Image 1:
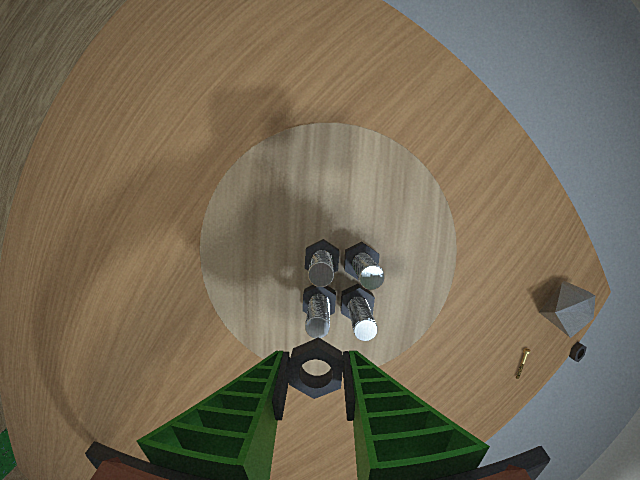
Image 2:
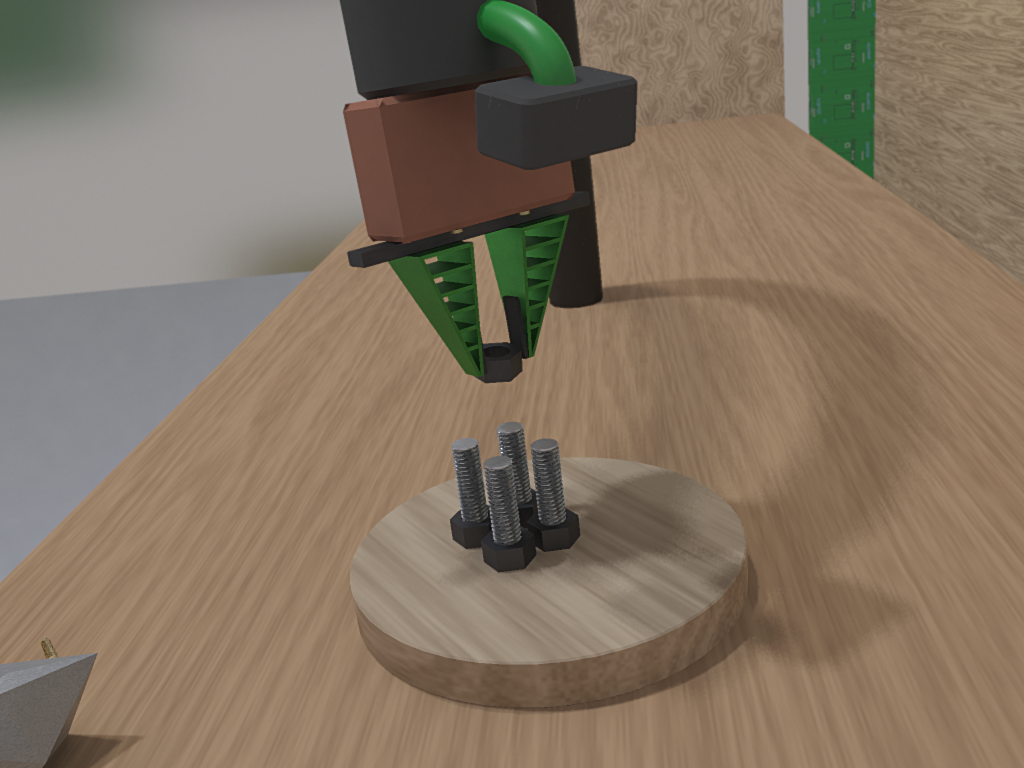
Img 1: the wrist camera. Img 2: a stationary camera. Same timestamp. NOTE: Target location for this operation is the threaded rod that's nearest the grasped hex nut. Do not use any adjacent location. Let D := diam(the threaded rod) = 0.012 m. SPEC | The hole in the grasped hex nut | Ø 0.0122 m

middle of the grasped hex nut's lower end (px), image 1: (316, 362)
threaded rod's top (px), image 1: (317, 328)
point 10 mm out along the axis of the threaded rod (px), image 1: (316, 337)
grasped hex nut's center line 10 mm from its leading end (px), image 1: (315, 374)
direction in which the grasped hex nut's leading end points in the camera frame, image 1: [0.01, -0.06, 1.00]
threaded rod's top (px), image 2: (509, 426)
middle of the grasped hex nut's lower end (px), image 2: (496, 373)
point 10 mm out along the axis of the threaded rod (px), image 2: (507, 405)
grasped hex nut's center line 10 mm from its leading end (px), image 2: (495, 352)
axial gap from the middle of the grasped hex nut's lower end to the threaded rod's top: 24.0 mm
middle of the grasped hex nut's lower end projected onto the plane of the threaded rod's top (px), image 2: (503, 424)
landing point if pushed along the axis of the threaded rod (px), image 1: (318, 336)

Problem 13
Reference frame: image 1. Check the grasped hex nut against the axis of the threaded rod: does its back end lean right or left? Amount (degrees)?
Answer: 0°

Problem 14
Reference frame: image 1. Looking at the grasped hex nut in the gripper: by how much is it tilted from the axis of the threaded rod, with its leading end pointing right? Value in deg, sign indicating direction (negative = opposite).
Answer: 0

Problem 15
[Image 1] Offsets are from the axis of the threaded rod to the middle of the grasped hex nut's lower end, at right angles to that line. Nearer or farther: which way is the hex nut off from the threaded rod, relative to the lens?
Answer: Farther

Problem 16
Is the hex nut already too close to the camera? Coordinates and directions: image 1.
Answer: No

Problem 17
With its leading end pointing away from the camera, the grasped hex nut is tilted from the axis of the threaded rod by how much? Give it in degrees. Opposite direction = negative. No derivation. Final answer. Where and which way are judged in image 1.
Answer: 6

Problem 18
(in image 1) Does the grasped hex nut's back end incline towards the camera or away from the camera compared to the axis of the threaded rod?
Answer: towards
